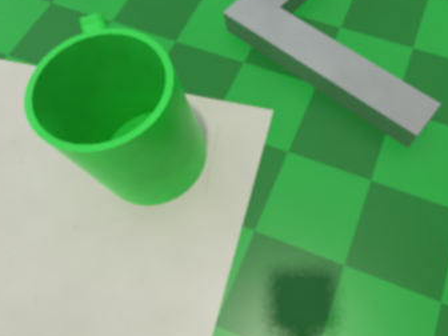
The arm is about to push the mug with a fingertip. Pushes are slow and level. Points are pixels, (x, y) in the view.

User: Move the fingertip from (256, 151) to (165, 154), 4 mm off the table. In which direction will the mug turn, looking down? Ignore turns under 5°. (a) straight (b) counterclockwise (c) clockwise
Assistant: c
